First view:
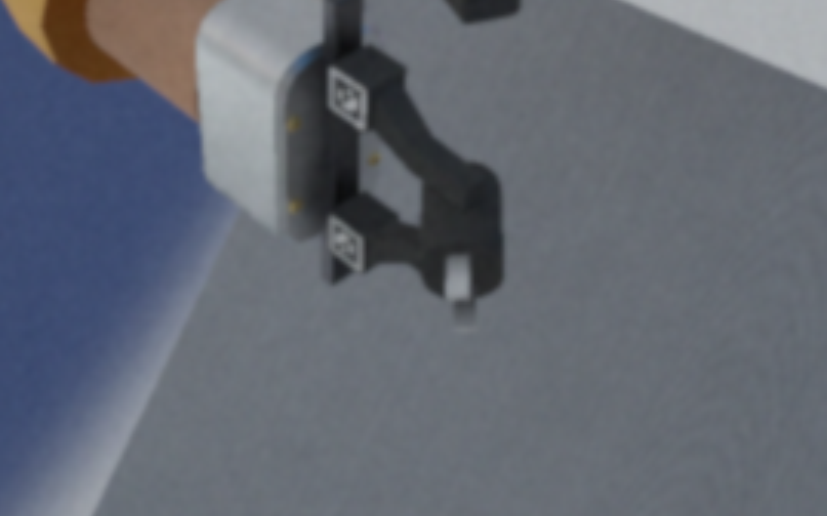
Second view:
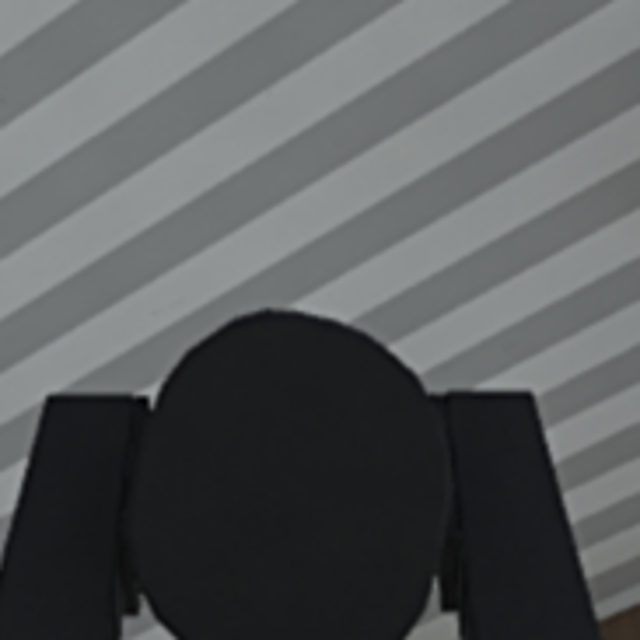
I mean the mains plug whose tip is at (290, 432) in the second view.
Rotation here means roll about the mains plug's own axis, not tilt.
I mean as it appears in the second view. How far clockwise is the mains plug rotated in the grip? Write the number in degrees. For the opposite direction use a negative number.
+12.8

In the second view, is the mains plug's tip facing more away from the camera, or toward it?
Away
